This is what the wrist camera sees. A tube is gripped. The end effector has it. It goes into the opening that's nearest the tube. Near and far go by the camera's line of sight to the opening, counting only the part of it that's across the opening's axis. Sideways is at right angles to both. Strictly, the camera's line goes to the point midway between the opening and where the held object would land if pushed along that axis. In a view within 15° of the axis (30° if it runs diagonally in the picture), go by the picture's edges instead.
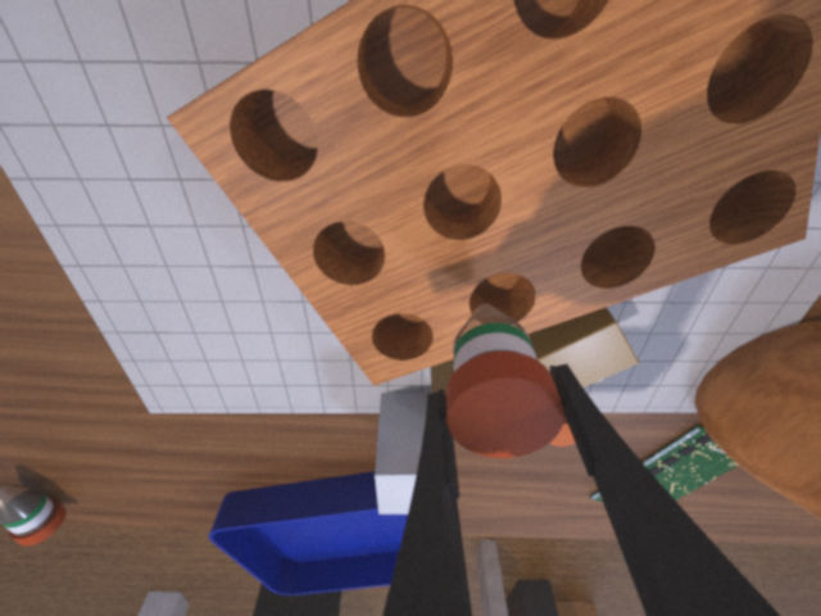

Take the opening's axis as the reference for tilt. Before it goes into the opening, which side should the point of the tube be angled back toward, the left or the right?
It should be angled back toward the left.

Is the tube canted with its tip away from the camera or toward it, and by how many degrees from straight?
Tip away from the camera, 5°

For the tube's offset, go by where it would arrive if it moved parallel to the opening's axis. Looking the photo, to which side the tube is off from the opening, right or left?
Left

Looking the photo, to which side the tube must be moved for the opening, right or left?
Right

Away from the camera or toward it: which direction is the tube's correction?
Away from the camera.
